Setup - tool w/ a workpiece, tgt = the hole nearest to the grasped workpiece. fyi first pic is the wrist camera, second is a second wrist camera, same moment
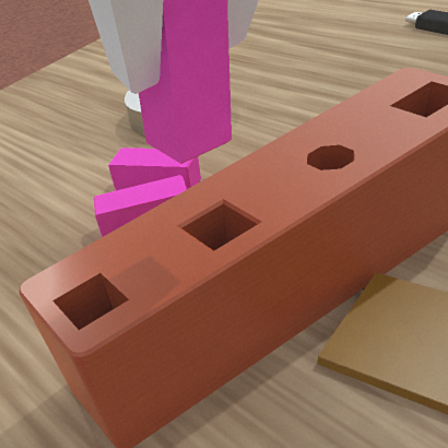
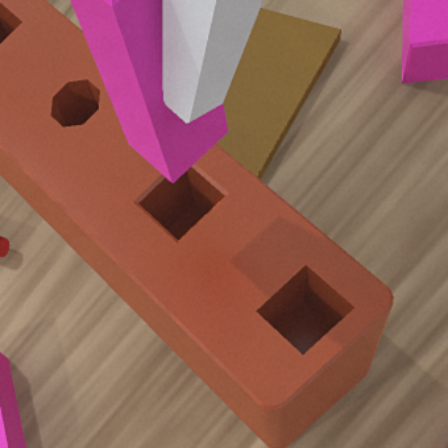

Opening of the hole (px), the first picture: (218, 223)
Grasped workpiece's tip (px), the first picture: (188, 144)
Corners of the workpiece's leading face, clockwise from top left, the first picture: (150, 145), (194, 126), (227, 142), (181, 164)
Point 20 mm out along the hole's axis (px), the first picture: (209, 144)
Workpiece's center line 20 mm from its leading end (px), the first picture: (177, 33)
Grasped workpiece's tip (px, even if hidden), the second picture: (178, 140)
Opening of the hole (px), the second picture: (180, 197)
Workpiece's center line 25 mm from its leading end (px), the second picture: (140, 14)
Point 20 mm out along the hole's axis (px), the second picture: (161, 133)
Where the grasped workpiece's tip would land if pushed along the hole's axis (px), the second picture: (196, 212)
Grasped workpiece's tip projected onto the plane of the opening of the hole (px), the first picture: (201, 234)
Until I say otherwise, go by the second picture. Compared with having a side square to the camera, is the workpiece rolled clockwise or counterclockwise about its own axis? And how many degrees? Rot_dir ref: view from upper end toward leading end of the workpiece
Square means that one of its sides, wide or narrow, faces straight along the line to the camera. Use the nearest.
Counterclockwise, 26 degrees
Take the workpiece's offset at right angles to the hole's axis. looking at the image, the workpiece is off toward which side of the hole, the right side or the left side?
the right side
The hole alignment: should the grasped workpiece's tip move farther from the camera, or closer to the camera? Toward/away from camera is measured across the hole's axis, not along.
Farther
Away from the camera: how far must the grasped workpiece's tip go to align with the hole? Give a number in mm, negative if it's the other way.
4.7
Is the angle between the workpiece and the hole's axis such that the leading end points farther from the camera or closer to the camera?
Closer
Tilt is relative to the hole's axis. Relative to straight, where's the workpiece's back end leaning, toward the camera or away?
It's leaning away from the camera.
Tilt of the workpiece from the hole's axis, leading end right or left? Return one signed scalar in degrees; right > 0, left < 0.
1
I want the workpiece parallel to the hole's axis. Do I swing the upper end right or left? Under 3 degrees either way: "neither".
neither
